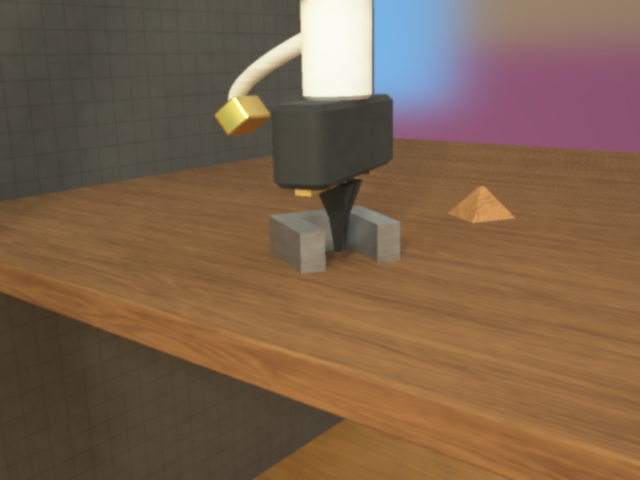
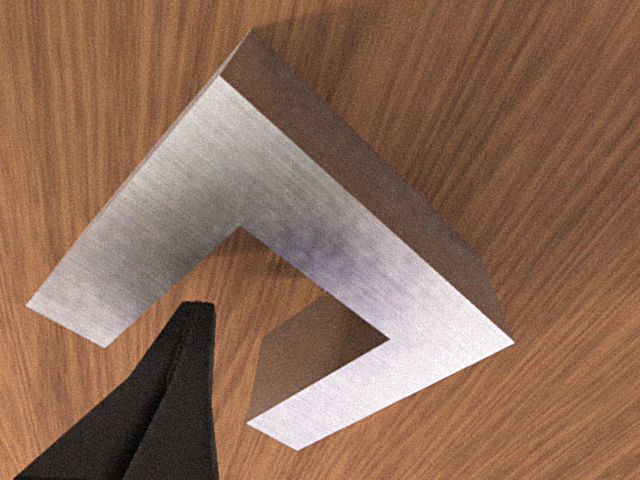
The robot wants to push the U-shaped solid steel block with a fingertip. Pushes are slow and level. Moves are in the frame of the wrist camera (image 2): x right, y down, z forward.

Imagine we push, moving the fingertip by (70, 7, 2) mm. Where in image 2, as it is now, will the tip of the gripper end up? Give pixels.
(439, 330)

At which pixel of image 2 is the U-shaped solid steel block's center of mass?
(295, 265)

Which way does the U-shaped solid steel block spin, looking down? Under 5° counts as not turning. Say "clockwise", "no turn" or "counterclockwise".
counterclockwise

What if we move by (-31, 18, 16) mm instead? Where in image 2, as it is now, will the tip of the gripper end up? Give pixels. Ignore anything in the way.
(117, 355)
